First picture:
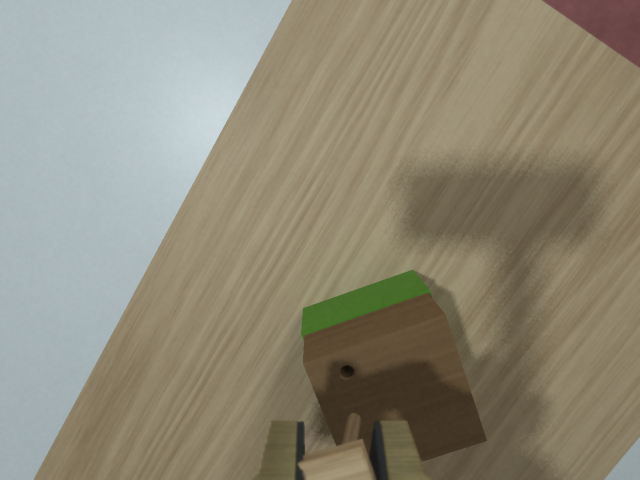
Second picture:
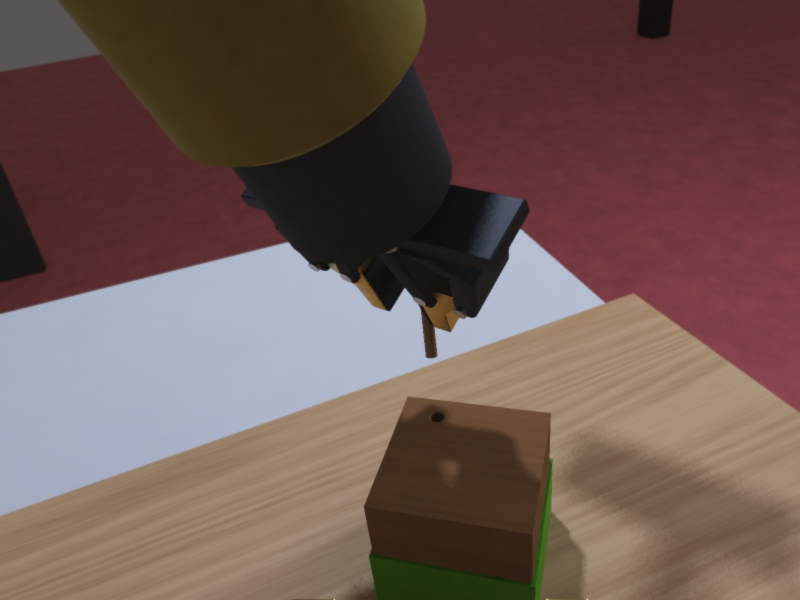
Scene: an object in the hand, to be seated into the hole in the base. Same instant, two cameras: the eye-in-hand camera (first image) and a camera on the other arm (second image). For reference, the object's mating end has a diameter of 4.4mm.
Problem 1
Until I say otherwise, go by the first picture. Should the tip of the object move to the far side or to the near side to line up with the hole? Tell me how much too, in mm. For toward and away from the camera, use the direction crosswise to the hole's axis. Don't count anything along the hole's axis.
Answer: far side, 0.1 mm
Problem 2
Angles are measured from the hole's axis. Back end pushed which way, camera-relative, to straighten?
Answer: Away from the camera.
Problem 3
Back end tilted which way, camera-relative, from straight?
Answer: Toward the camera.
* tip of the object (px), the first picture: (354, 419)
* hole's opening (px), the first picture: (347, 372)
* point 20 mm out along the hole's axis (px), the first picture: (351, 401)
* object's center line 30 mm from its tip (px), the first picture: (344, 468)
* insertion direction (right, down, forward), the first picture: [0.00, -0.19, 0.98]
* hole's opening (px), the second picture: (437, 416)
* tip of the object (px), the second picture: (431, 356)
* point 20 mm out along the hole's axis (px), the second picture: (433, 377)
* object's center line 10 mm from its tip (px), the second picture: (428, 330)
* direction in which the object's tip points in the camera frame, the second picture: [0.11, 0.95, 0.30]
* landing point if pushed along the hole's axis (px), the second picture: (437, 416)
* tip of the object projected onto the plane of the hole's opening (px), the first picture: (347, 372)
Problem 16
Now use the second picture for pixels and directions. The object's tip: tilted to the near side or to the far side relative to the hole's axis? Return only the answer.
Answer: near side
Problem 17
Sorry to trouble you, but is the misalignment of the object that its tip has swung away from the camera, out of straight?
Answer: No
